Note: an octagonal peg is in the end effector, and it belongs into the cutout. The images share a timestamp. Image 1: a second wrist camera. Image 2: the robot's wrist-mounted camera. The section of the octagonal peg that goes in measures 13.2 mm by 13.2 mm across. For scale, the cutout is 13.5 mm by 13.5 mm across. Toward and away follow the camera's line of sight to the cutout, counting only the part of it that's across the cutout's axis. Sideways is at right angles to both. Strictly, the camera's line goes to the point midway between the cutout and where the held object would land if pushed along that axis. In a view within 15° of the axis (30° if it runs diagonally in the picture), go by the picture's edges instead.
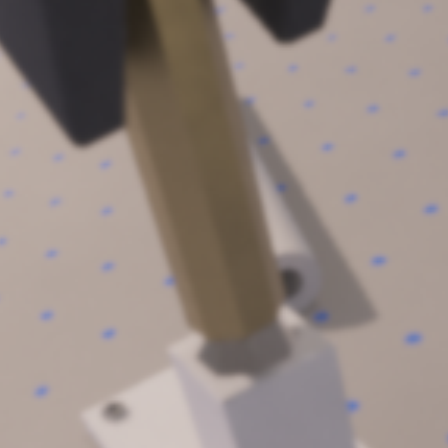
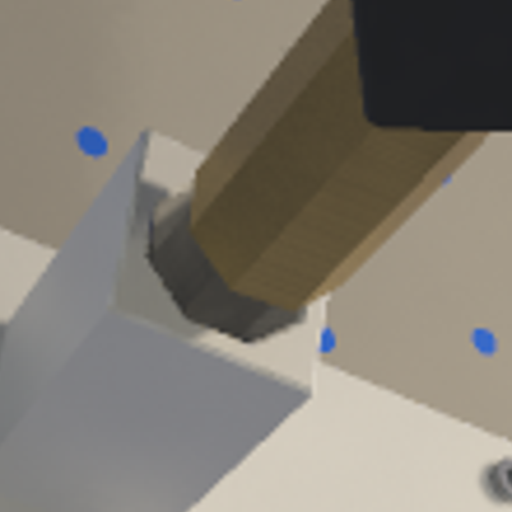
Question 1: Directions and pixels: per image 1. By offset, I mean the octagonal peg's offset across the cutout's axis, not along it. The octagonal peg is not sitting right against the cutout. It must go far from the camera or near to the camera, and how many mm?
Near to the camera, by 0.7 mm.
